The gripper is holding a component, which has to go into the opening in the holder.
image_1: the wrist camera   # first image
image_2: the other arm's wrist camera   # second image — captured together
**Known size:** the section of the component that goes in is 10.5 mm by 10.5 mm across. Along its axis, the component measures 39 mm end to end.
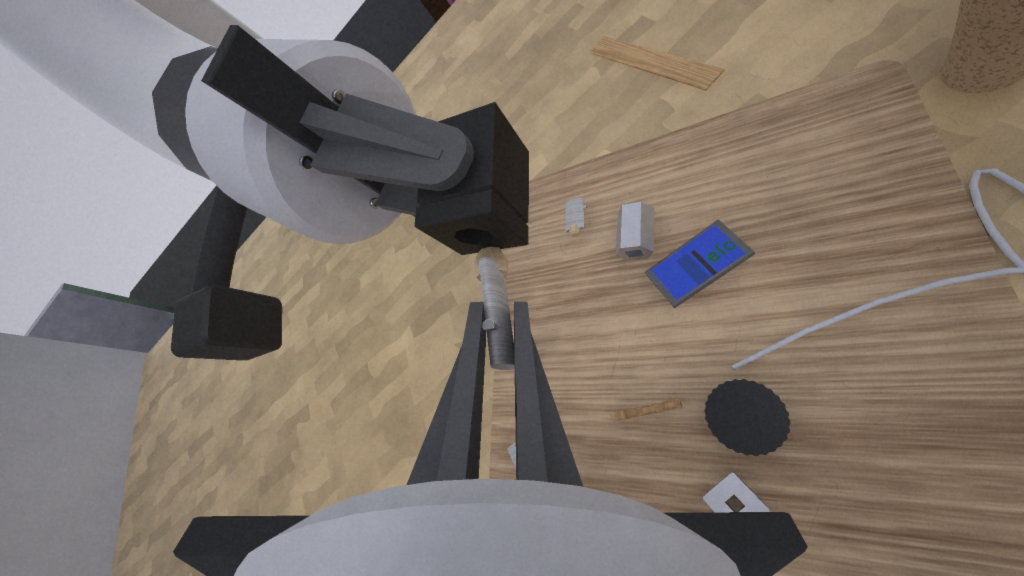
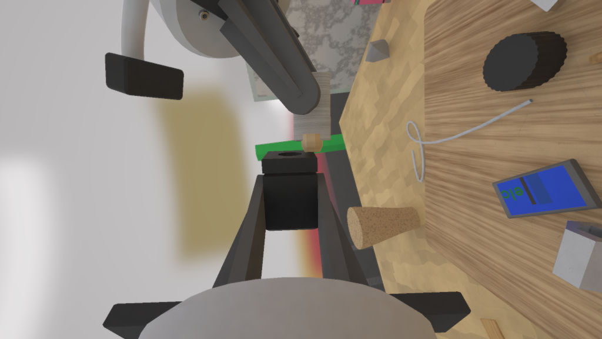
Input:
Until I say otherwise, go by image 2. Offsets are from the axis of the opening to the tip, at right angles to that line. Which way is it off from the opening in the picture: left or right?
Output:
Right
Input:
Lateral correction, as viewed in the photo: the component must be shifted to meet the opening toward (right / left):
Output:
Left
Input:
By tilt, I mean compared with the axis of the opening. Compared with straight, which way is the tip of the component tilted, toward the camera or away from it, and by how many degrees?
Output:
Toward the camera, 9°
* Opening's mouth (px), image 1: (474, 237)
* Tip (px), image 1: (490, 251)
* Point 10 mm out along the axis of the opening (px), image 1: (472, 267)
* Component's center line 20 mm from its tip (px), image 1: (496, 307)
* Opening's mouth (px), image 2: (289, 154)
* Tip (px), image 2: (312, 151)
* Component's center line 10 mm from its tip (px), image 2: (311, 132)
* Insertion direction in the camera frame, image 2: [0.03, 0.97, 0.22]
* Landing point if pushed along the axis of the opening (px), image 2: (312, 153)
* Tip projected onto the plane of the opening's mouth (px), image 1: (490, 249)
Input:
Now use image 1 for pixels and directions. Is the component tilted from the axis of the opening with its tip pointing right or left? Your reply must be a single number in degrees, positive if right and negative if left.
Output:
-8
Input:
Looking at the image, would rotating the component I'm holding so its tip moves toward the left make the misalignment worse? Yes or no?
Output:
Yes
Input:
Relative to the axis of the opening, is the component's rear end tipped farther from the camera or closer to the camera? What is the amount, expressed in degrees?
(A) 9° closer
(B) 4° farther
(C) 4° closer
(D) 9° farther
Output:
C
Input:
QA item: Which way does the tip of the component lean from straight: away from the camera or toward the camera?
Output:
The tip leans 4° away from the camera.
